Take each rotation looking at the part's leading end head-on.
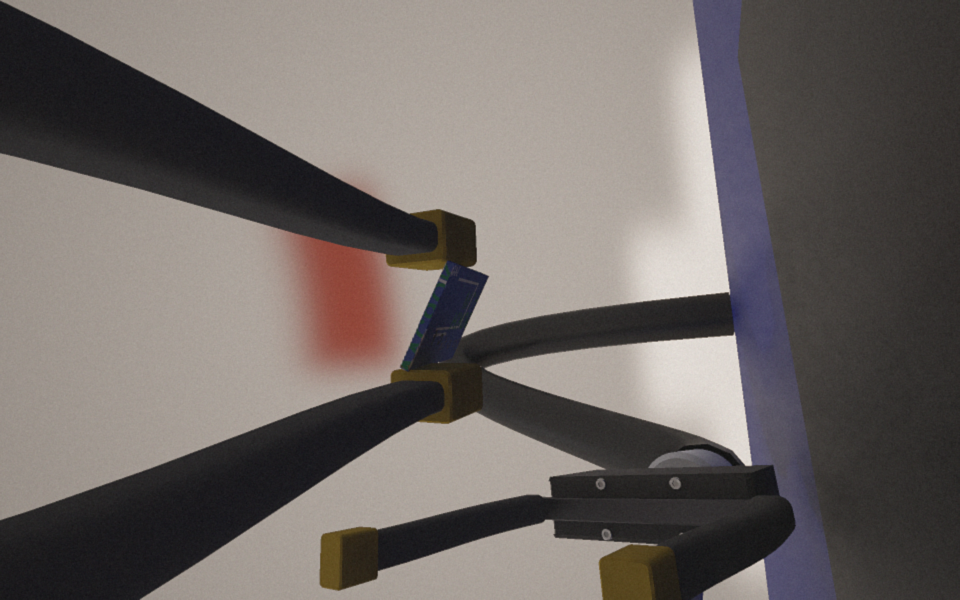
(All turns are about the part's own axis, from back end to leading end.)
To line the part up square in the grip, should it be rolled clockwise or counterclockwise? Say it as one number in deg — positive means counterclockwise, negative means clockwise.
-27

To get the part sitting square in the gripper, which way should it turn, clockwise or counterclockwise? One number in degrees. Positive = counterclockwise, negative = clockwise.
-27
